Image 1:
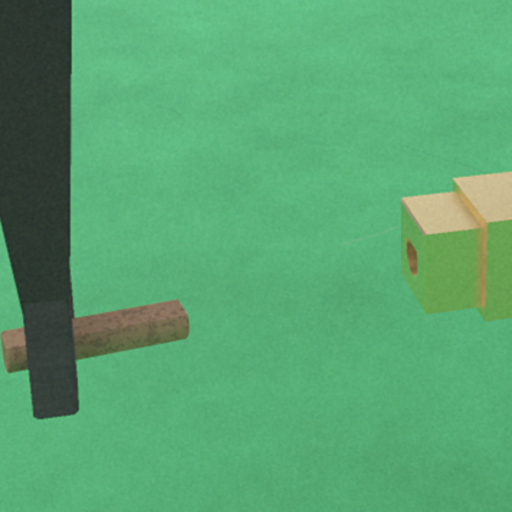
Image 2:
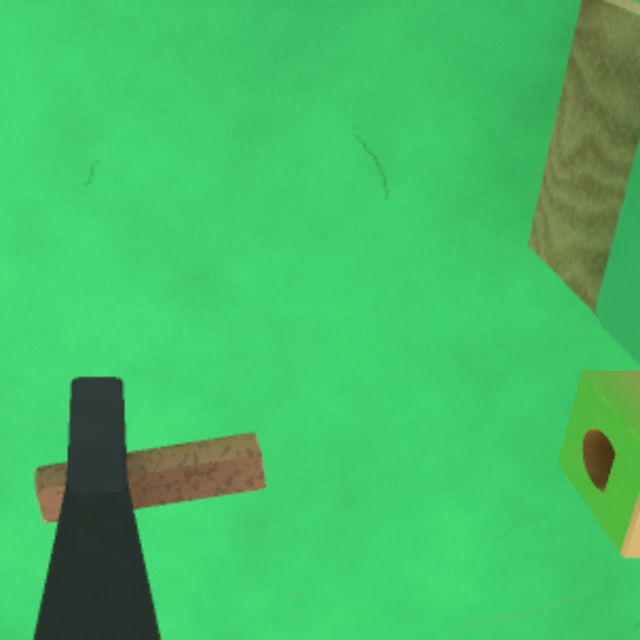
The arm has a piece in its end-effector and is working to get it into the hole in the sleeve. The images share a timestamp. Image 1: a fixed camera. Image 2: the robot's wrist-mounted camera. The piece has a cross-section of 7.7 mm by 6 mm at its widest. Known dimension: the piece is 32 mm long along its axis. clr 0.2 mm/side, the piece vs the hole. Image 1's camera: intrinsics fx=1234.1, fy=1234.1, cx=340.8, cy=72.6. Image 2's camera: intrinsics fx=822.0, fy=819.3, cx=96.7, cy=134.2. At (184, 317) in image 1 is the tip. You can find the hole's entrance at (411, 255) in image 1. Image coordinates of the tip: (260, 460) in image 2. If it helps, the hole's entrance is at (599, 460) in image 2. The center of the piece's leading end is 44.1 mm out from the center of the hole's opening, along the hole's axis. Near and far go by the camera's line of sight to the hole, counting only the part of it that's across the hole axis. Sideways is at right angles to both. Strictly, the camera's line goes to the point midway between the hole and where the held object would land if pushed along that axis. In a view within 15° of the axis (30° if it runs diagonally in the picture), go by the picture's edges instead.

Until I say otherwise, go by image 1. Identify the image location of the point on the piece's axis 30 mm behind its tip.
(14, 349)

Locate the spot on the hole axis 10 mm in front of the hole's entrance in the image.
(360, 261)

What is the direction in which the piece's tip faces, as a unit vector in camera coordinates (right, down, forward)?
[0.92, -0.11, 0.37]

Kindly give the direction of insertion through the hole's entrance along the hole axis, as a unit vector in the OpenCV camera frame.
[0.97, -0.09, 0.20]

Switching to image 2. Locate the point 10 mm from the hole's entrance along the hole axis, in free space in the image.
(524, 459)

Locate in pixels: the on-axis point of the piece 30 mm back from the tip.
(52, 493)

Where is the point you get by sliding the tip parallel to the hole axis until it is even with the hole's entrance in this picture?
(574, 462)

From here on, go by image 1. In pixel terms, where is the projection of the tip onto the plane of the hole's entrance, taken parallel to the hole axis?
(418, 287)

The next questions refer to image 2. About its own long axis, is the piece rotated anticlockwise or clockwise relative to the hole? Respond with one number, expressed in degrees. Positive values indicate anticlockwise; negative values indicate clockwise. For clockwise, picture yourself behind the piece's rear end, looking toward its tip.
+0.3

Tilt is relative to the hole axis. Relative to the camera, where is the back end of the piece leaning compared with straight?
Away from the camera

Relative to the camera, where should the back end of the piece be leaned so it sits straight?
Toward the camera

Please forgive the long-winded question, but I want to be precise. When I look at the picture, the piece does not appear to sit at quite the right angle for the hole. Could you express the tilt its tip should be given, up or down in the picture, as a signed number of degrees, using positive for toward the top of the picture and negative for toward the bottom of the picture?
-8.8°

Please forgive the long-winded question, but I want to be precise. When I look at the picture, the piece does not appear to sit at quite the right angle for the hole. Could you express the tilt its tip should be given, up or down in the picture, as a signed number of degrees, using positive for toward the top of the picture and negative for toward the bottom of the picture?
-8.8°

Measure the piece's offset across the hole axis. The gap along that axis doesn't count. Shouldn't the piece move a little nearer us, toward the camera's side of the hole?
Yes

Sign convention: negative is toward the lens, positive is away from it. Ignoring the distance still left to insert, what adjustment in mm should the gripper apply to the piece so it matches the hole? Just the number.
-6.4
